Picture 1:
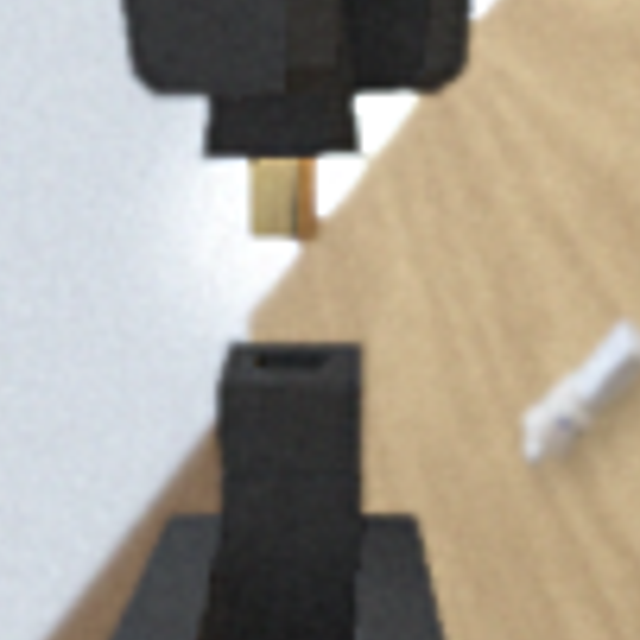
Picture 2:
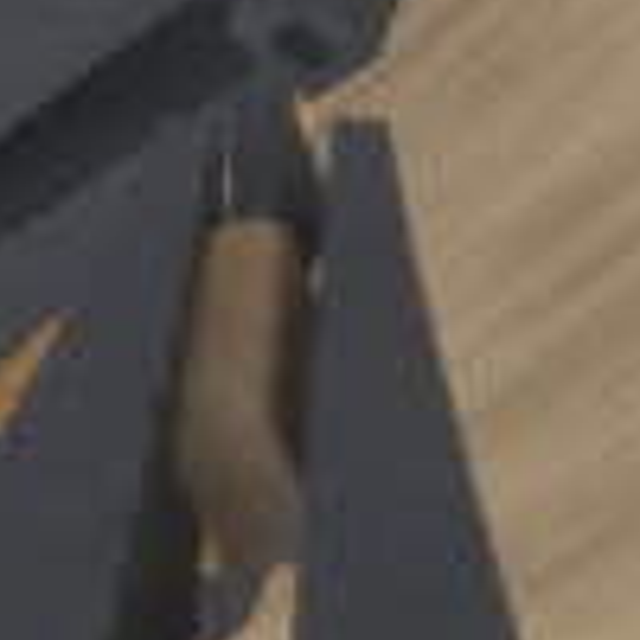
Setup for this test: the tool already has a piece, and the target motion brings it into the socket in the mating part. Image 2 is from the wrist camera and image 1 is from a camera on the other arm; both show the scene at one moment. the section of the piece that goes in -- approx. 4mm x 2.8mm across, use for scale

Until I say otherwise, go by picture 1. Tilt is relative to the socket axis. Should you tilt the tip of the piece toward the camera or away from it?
away
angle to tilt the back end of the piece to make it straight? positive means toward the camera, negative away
+14°
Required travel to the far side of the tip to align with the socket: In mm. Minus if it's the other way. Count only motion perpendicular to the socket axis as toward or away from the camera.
-1.0
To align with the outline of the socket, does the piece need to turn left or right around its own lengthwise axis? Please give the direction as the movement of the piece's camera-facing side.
Right
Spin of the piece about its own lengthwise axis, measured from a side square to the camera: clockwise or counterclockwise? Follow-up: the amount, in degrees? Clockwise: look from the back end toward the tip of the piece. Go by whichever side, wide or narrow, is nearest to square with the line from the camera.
Can't tell exactly from this view: somewhere between 43° clockwise and 3° counterclockwise. A closer look or another angle would help.
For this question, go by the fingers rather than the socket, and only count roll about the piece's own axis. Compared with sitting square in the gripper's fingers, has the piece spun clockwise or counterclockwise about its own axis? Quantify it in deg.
Unclear from this view: somewhere between 3° clockwise and 33° counterclockwise. A closer look or another angle would help.
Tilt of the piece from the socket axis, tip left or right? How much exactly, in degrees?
0°
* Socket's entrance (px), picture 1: [291, 359]
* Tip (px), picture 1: [283, 240]
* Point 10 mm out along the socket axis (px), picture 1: [287, 205]
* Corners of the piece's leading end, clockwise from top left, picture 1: [244, 241], [269, 239], [323, 240], [298, 242]
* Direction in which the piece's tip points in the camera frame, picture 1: [0.01, 1.00, 0.02]
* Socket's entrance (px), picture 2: [302, 49]
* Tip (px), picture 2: [286, 110]
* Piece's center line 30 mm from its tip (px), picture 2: [256, 406]
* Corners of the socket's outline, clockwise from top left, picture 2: [264, 40], [294, 19], [340, 57], [309, 77]
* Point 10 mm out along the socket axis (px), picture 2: [272, 144]
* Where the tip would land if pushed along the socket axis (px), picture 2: [307, 40]
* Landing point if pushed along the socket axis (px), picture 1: [286, 354]
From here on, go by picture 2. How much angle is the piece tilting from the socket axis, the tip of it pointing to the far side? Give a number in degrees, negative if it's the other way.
+12
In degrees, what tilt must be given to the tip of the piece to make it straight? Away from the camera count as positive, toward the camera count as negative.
-12°
